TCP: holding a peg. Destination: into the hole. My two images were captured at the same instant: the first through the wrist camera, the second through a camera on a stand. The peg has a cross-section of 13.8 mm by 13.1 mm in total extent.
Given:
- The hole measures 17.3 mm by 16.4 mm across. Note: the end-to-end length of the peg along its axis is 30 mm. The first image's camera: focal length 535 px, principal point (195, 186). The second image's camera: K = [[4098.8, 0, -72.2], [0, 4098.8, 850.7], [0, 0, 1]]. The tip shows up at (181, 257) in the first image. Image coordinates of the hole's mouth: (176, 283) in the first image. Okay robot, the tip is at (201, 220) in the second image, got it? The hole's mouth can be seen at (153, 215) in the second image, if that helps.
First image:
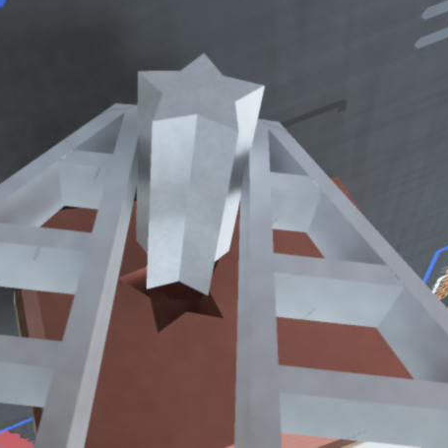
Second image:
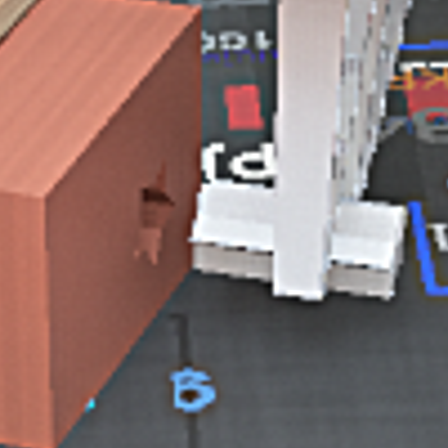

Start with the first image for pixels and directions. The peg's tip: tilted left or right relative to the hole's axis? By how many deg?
Right, 8 degrees
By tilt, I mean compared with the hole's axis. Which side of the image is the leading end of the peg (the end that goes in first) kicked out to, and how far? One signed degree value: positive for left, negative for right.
-8°
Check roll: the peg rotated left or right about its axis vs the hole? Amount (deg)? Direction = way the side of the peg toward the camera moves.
Left, 24 degrees
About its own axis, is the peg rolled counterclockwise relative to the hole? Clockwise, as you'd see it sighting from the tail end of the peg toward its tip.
No
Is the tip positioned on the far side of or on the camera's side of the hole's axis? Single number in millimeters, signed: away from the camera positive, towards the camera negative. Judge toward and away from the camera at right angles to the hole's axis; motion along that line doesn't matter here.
-0.5
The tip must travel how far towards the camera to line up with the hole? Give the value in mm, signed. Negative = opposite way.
-0.5
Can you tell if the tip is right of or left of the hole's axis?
Left
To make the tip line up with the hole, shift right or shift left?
Right
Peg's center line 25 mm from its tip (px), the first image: (196, 125)
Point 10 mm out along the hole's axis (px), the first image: (190, 246)
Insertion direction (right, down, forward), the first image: [-0.23, 0.66, 0.71]
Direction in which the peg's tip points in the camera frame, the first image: [-0.09, 0.69, 0.72]
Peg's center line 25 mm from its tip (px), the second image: (365, 244)
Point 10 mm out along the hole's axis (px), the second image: (216, 225)
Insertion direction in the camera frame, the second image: [-0.92, -0.21, 0.34]
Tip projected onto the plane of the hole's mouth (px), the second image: (155, 213)
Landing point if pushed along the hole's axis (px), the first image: (171, 284)
